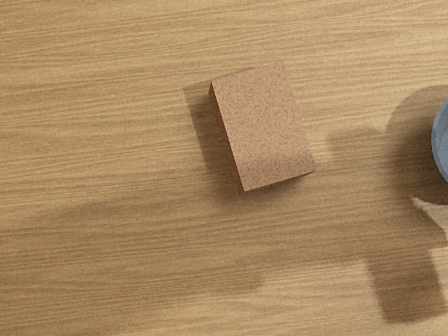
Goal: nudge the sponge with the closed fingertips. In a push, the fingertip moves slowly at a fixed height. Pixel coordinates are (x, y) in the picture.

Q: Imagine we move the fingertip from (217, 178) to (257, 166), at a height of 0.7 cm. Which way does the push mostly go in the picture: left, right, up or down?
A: right

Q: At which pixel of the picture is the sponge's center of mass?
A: (260, 130)

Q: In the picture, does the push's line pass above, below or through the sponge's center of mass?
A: Below it

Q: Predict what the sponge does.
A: It slides, and turns counterclockwise by about 25° (seen from above).
